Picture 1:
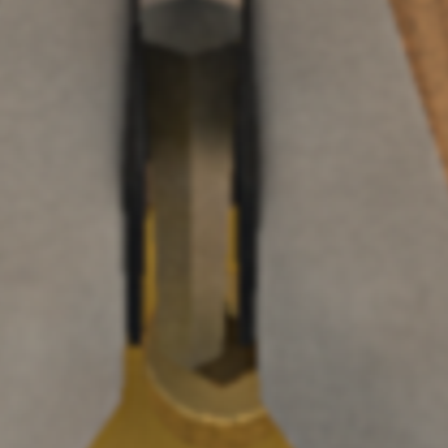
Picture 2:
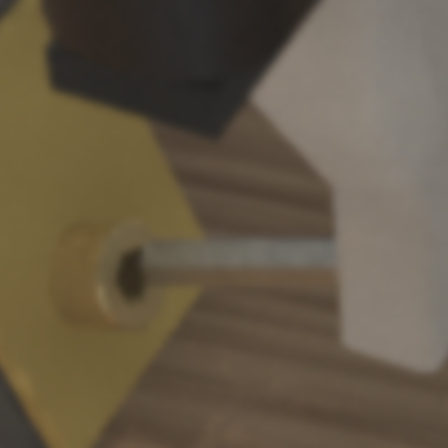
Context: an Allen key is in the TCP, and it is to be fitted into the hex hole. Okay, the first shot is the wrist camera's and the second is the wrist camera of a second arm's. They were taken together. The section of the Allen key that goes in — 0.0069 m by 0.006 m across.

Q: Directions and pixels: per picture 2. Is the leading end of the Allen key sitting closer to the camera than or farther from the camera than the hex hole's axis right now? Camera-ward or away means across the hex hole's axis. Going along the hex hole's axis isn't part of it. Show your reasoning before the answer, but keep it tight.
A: Picture 2: tip at [153, 262], hex hole at [135, 276]
Picture 1: tip at [190, 337], hex hole at [222, 343]
Let g be the gap along the axis, d the offset away from picture 2's camera, and s the offset downward in picture 2
s ≈ -1.9 mm
In picture 2 it looks 2.5 mm out along the axis: 0.77 g + 0.63 d = 2.5
In picture 1 it looks -3.1 mm across the axis (right is positive): -0.8 d + 0.6 s = -3.1
Solving: g = 1.2 mm, d = 2.4 mm
=> farther
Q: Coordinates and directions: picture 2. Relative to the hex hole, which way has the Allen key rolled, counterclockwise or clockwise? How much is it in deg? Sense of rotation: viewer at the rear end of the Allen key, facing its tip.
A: 0°
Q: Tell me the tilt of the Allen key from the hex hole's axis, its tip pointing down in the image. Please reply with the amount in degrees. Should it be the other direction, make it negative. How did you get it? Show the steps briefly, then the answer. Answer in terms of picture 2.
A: Tip at [153, 262]
20 mm back along its center line: [268, 261]
If it were straight, that would be at [268, 261]
The difference has a component of 0.0 px up in the image
At about 7.47 px/mm, that's 0.0 / 7.47 = 0.0 mm
Its rear end leans asin(0.0 / 20) = 0° that way
=> 0
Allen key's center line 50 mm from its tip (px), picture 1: [190, 61]
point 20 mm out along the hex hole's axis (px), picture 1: [227, 257]
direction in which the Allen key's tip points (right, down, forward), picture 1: [0.02, 0.55, 0.84]
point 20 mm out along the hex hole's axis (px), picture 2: [250, 276]
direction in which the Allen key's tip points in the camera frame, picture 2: [-0.77, -0.07, 0.63]
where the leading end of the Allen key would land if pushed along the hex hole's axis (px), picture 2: [145, 262]
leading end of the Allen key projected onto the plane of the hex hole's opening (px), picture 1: [190, 342]
